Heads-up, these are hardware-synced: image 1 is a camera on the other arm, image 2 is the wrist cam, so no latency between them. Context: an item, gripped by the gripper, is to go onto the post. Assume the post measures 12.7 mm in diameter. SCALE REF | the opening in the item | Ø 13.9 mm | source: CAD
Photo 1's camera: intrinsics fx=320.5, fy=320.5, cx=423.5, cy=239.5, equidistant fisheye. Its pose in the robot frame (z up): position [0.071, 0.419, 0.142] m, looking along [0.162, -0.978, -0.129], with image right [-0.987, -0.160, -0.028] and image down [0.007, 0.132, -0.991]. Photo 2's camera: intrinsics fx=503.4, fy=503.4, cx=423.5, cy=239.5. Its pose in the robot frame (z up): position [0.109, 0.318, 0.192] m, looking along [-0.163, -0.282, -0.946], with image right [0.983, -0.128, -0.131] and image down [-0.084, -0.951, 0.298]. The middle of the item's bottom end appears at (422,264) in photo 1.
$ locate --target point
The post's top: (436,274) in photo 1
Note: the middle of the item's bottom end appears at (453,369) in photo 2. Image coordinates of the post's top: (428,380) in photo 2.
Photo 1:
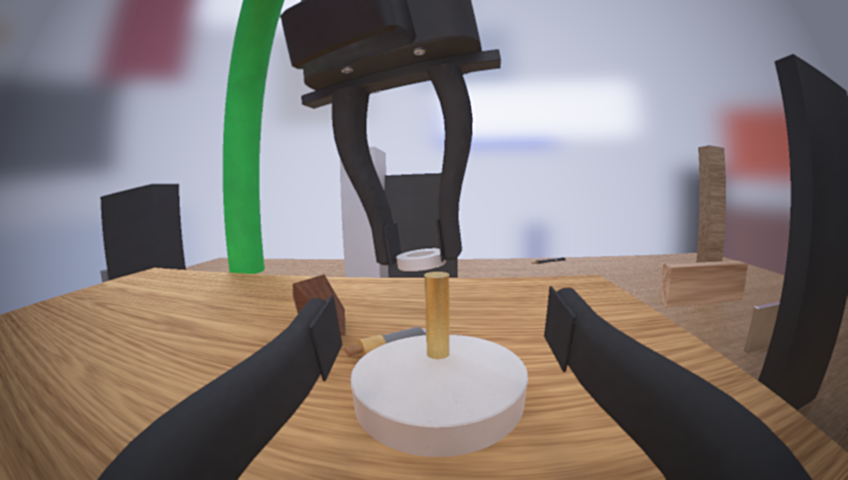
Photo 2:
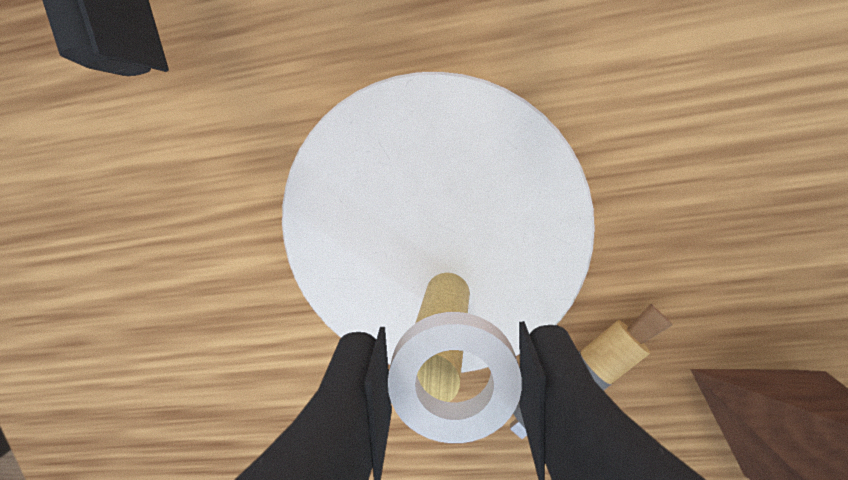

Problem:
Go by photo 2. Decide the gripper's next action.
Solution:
Tilt the item's rear end 5° left and 3° to the far side, pivoting on its leading end. Move the item 4.4 mm left and 7.7 mm to the far side. Then guide it straight on.
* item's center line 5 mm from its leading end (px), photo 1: (420,254)
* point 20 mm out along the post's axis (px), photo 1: (435,235)
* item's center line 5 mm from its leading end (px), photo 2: (454,384)
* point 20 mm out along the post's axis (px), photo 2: (414,448)
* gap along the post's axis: 6.5 mm
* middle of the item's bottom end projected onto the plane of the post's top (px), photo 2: (456,352)
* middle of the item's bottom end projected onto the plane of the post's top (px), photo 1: (422,277)
